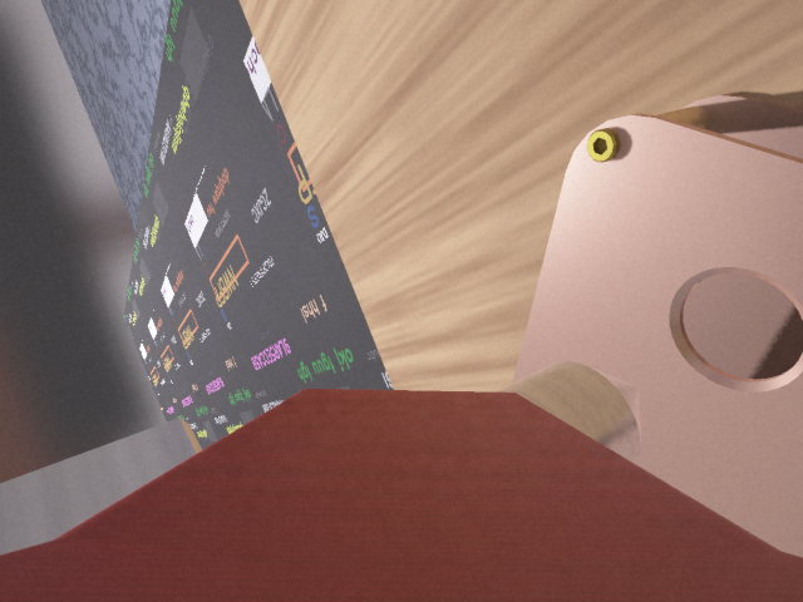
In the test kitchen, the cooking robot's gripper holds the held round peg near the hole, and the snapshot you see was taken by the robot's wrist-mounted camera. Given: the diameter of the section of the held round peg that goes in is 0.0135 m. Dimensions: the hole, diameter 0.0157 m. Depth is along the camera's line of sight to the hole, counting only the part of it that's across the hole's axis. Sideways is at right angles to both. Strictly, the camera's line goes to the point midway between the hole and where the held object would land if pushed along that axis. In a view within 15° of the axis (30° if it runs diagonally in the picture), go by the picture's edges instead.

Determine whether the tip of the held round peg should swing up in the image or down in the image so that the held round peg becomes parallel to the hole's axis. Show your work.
Tip at (628, 394)
10 mm back along its center line: (570, 428)
If it were straight, that would be at (574, 433)
The difference has a component of 5.6 px up in the image
At about 10.23 px/mm, that's 5.6 / 10.23 = 0.5 mm
Its back end leans asin(0.5 / 10) = 3° that way, so its tip points down in the image
=> Up
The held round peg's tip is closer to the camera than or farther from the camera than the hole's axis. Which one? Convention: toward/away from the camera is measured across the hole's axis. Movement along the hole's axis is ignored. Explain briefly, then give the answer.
Tip at (628, 394), hole at (734, 330)
Gap along the axis ≈ 23.0 mm
Pushed straight in, it lands at (723, 326)
Its miss has a component of 4.4 px farther from the camera
Scale that way ≈ 6.79 px/mm
Offset = 4.4 / 6.79 = 0.6 mm
=> Farther
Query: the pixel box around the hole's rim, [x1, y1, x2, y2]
[676, 275, 802, 384]
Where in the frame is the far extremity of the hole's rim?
(693, 359)
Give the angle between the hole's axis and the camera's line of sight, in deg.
32
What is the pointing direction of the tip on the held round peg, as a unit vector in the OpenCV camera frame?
[0.81, -0.27, 0.51]
